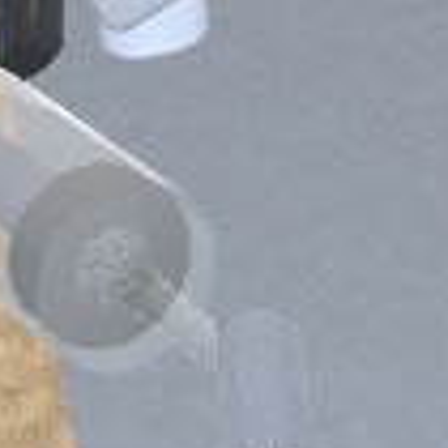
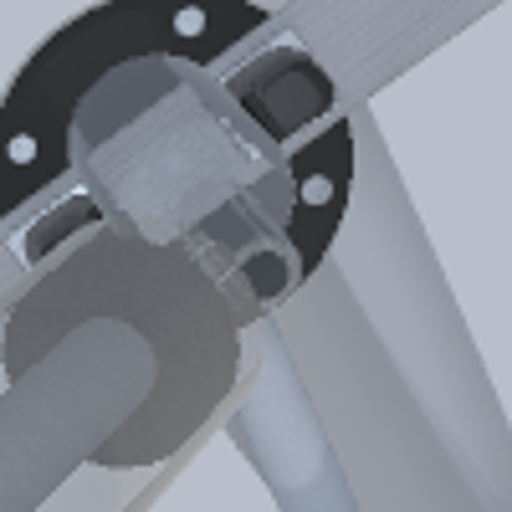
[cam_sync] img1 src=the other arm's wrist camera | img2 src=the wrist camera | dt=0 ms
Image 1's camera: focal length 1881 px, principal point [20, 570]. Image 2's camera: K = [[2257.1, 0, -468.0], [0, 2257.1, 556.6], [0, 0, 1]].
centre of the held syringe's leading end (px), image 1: [223, 355]
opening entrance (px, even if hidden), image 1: [256, 334]
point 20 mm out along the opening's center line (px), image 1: [243, 198]
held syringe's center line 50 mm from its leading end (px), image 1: [20, 194]
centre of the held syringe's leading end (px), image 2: [216, 259]
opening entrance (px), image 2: [262, 276]
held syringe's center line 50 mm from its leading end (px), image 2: [31, 439]
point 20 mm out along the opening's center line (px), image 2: [319, 347]
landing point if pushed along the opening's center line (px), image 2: [210, 252]
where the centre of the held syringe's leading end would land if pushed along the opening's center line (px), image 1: [225, 372]
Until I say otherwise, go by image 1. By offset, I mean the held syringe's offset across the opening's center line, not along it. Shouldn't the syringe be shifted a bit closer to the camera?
Yes
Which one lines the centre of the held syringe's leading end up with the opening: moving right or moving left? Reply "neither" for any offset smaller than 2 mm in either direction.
right
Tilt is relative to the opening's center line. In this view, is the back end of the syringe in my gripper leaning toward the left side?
Yes
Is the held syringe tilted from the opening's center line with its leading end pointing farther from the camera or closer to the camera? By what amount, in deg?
closer, 16.9 degrees
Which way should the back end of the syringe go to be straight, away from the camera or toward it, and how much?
Toward the camera, 16.9 degrees.
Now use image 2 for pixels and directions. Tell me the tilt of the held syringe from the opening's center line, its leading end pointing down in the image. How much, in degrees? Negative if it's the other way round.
-1.7
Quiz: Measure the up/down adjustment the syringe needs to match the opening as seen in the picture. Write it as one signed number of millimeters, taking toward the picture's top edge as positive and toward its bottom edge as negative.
-2.6 mm
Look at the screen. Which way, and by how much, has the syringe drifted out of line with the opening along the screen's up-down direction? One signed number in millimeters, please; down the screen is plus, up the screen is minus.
-2.6 mm
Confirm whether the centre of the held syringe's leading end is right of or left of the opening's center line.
left
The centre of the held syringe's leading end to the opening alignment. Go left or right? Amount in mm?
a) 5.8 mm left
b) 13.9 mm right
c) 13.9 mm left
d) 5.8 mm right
d
